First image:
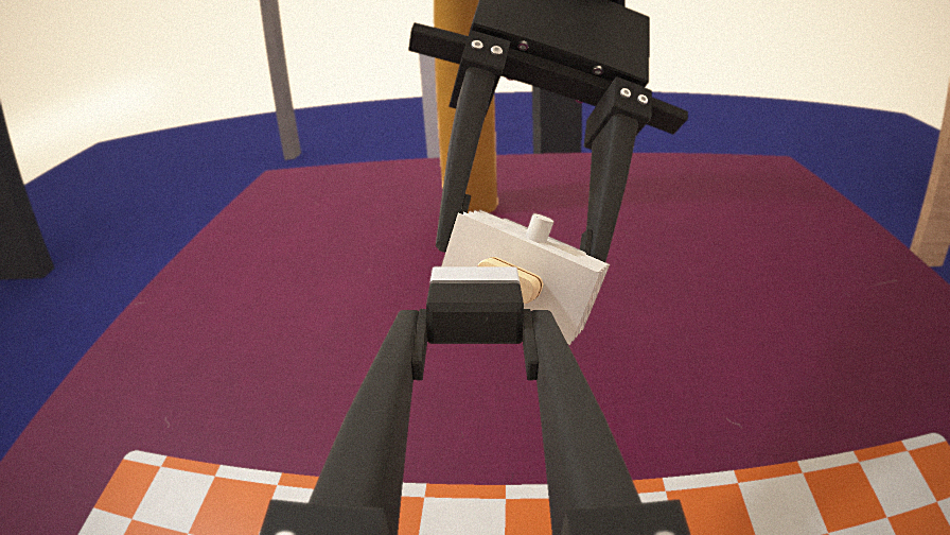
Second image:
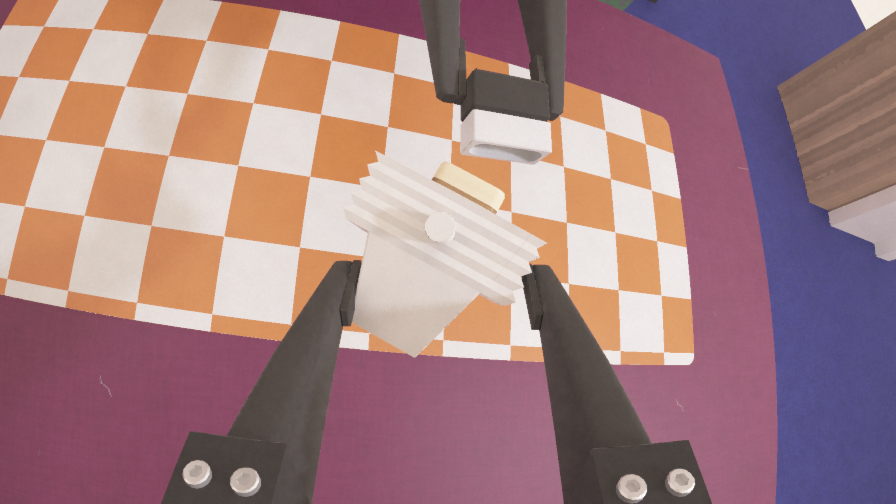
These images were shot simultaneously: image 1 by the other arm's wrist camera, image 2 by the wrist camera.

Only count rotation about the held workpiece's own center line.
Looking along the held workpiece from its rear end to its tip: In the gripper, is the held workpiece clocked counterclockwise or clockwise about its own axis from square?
counterclockwise
